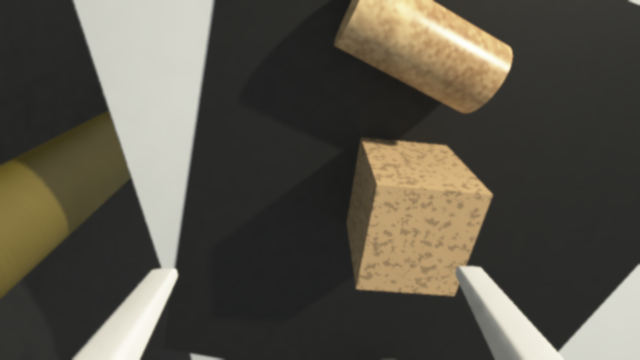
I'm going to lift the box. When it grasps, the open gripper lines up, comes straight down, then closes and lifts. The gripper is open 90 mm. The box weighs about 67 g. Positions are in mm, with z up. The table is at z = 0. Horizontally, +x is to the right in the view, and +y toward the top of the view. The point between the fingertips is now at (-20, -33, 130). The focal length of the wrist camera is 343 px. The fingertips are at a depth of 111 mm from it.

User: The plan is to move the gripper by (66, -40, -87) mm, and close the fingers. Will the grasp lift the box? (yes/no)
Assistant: yes

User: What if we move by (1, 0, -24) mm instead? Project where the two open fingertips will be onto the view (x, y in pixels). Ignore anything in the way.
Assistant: (202, 228) and (435, 227)

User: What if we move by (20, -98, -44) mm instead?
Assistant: (272, 351) and (431, 349)

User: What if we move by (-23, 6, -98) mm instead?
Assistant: (196, 145) and (354, 145)

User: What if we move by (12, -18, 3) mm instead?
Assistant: (219, 318) and (484, 315)
